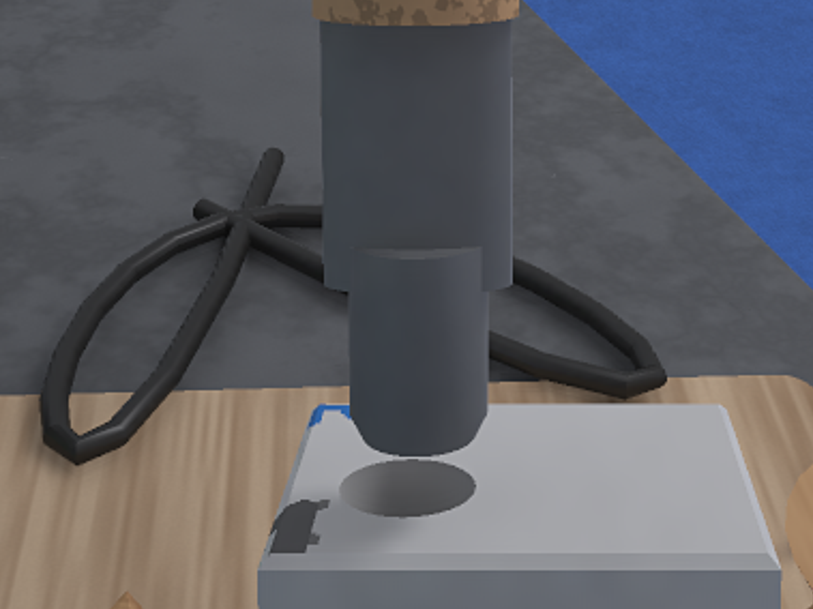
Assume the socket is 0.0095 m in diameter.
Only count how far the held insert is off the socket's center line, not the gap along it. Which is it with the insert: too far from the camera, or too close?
Too close to the camera, 4 mm.
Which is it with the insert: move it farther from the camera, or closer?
Move it farther from the camera, 4 mm.
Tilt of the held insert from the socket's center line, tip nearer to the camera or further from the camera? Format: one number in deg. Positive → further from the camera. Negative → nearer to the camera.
0.0
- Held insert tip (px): [419, 434]
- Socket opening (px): [407, 487]
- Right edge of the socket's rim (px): [475, 485]
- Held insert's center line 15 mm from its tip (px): [417, 213]
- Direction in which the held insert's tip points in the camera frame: [0.00, 0.99, 0.11]
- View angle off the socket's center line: 66.2°
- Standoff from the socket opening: 5 mm
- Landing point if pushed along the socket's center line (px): [419, 513]
